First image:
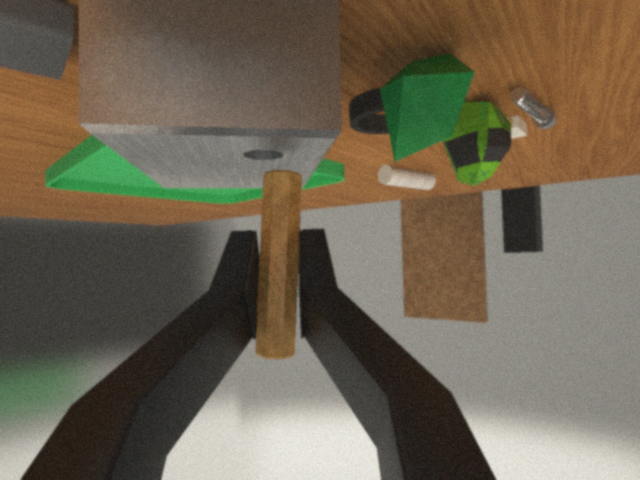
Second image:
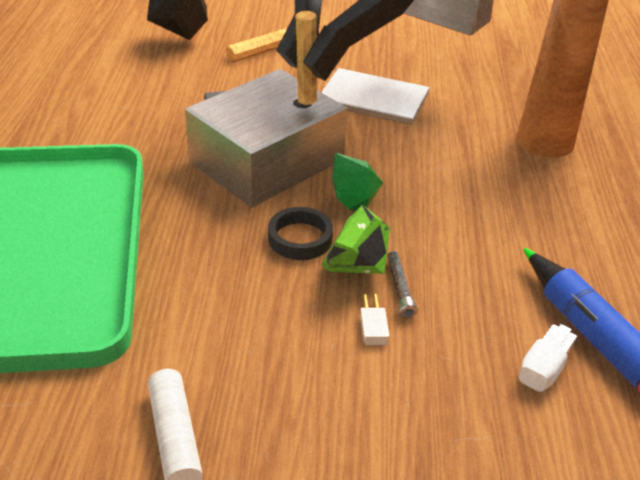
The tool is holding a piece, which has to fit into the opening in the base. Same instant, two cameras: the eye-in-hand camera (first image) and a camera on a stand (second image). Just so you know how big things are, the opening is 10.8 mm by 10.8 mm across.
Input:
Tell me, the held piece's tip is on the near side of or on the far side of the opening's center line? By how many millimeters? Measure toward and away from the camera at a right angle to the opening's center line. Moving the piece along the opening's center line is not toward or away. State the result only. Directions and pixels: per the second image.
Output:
near side, 5.1 mm
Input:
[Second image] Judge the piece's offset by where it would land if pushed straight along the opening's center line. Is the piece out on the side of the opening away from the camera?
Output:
No
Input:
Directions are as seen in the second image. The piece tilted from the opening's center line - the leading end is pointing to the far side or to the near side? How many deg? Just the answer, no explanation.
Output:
near side, 3 degrees
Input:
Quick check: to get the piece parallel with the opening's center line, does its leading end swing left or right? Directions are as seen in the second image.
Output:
left
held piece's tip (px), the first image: (283, 173)
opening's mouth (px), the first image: (263, 155)
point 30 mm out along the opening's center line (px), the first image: (265, 264)
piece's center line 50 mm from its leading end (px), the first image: (275, 353)
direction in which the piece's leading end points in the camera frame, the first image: [0.04, -1.00, 0.05]
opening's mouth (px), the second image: (302, 103)
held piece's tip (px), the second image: (307, 100)
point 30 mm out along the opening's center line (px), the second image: (304, 55)
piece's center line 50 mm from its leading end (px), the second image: (306, 15)
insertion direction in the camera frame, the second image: [-0.04, 0.76, 0.65]
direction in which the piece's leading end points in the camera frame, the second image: [0.00, 0.79, 0.61]
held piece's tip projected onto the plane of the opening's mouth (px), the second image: (307, 108)
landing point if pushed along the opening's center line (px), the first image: (282, 156)
